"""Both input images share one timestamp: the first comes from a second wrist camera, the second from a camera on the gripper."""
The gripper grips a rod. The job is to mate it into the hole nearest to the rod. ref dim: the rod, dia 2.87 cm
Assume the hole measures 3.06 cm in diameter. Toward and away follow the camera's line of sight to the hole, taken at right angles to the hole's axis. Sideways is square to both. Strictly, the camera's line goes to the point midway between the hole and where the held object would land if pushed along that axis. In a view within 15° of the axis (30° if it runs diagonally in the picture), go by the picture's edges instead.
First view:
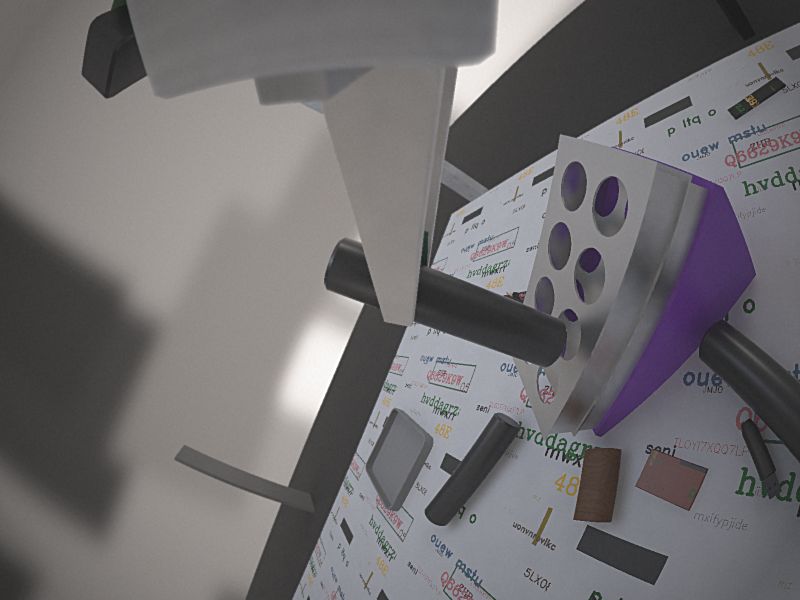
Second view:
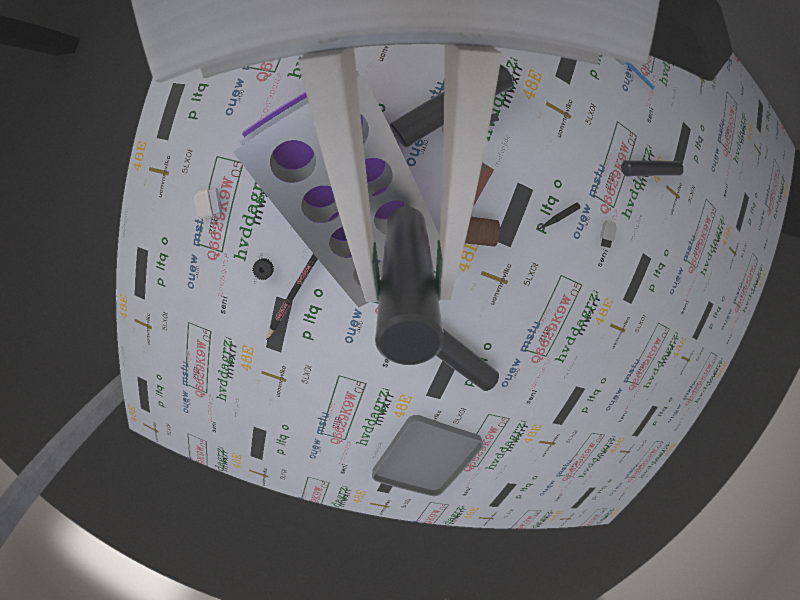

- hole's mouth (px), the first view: [566, 334]
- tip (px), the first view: [553, 344]
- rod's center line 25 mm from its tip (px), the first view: [517, 330]
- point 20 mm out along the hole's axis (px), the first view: [537, 334]
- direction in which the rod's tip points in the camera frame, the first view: [0.94, 0.34, 0.05]
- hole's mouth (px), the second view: [393, 218]
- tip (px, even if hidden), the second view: [406, 223]
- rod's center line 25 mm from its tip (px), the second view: [406, 237]
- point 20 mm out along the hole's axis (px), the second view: [400, 232]
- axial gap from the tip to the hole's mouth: 11.3 mm
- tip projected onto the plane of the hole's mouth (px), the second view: [402, 216]
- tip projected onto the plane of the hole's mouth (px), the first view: [570, 343]
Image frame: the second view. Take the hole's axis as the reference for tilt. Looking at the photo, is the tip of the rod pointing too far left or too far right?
It's pointing too far right.
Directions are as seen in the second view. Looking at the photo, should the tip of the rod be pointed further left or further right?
It should be pointed further left.
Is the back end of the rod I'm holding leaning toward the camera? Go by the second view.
Yes.
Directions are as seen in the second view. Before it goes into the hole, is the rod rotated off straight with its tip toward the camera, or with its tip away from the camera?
It's rotated with its tip away from the camera.
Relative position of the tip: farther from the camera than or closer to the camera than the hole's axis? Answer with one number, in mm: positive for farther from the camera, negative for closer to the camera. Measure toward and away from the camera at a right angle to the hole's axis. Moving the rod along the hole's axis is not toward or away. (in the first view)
-3.9
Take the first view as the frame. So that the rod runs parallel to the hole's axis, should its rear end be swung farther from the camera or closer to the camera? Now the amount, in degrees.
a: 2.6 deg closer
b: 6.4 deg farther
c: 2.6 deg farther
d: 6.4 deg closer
c
